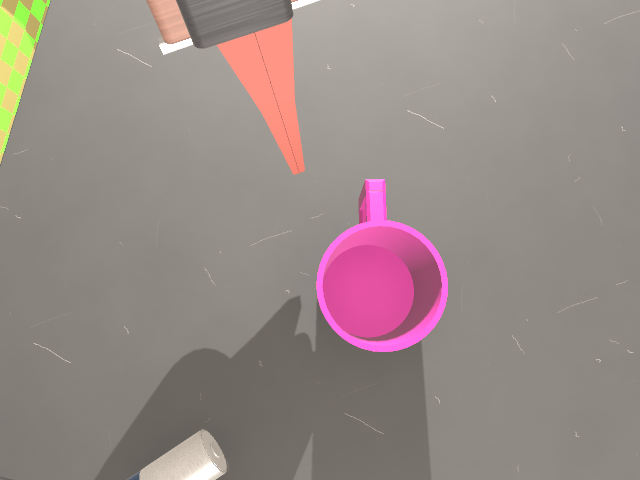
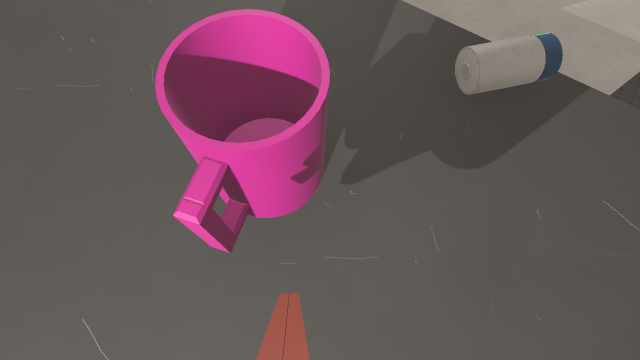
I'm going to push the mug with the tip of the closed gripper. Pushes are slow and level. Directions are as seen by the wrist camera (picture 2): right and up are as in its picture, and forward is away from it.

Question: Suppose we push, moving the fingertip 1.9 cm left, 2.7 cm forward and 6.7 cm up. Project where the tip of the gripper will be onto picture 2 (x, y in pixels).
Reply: (256, 150)

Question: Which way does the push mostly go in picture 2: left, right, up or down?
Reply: up

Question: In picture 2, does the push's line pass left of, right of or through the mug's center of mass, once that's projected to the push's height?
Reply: Through it

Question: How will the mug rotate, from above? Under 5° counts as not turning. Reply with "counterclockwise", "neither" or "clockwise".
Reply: neither

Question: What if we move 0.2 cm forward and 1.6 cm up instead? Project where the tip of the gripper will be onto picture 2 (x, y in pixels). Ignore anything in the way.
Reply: (290, 258)

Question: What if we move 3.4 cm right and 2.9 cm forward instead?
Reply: (358, 277)

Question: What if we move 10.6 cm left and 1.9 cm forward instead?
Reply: (78, 283)

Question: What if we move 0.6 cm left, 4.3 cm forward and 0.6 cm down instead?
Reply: (285, 281)

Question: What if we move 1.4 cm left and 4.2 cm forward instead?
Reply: (269, 271)

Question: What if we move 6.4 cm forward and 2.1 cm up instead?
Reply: (298, 229)

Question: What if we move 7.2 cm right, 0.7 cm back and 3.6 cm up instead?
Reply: (458, 216)
